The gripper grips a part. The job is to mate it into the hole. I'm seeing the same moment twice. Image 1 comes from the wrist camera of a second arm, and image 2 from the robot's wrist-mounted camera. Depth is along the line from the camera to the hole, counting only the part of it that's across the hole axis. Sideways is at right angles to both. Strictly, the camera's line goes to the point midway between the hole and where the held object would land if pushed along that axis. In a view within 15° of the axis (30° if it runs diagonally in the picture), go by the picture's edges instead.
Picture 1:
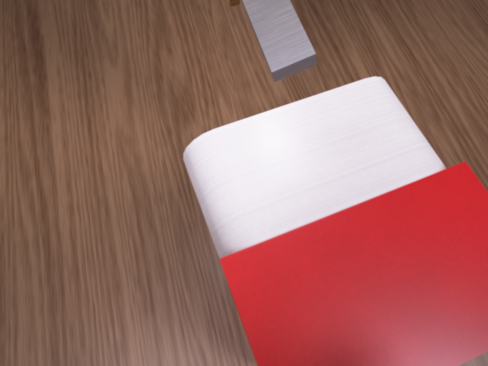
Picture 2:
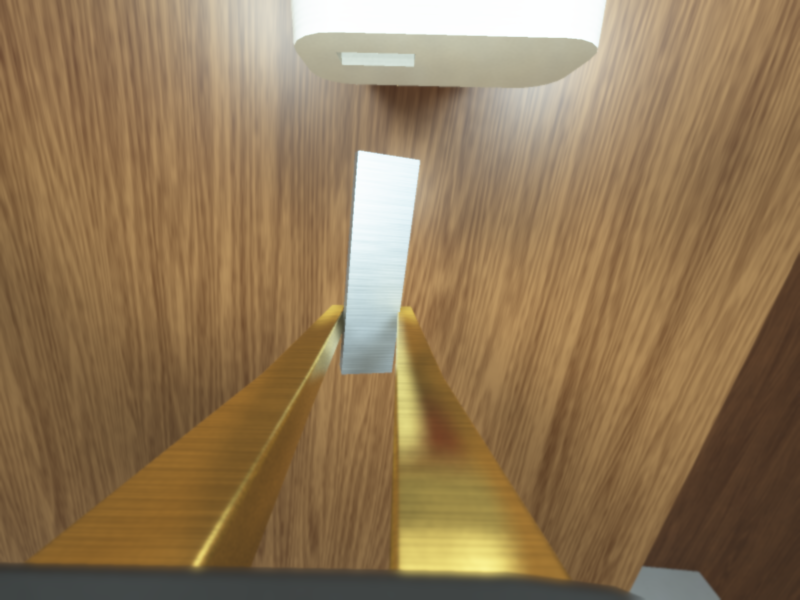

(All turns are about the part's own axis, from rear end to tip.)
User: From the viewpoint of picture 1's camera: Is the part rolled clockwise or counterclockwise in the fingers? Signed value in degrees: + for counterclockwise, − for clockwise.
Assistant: 16
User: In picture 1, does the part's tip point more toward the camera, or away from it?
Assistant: toward
